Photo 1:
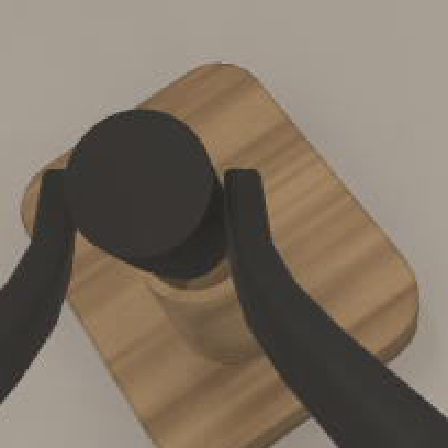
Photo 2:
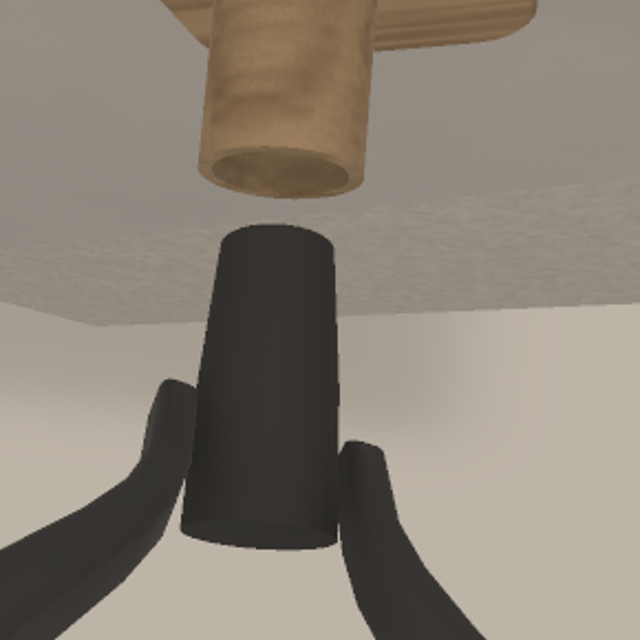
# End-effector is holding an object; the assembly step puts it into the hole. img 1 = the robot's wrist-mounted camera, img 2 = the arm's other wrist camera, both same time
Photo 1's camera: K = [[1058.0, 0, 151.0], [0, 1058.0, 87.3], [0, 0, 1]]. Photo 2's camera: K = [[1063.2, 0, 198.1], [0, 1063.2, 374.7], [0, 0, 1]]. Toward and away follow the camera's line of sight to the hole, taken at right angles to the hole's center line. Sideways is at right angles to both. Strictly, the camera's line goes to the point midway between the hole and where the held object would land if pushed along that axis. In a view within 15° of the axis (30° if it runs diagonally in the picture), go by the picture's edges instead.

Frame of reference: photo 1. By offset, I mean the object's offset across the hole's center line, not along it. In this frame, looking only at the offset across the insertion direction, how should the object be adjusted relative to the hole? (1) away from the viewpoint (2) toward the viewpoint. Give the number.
1

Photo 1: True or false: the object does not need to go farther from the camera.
False

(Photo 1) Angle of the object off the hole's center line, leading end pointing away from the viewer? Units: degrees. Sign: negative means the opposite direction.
11

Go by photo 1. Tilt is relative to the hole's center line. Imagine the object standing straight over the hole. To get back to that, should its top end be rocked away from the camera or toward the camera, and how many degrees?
Away from the camera, 11 degrees.
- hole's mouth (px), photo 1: [195, 237]
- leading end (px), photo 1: [184, 232]
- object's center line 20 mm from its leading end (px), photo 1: [162, 209]
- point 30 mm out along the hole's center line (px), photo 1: [159, 166]
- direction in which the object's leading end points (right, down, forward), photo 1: [0.18, 0.29, 0.94]
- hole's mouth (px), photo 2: [280, 174]
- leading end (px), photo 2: [277, 249]
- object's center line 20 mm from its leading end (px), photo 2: [267, 390]
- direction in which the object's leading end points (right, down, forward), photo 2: [0.08, -0.95, 0.31]
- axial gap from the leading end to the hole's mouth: 11.6 mm
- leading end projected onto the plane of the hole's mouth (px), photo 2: [284, 166]
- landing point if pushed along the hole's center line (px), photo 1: [196, 256]

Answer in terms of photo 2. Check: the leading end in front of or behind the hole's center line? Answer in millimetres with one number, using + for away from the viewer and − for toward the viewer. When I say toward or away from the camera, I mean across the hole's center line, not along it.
-3.5
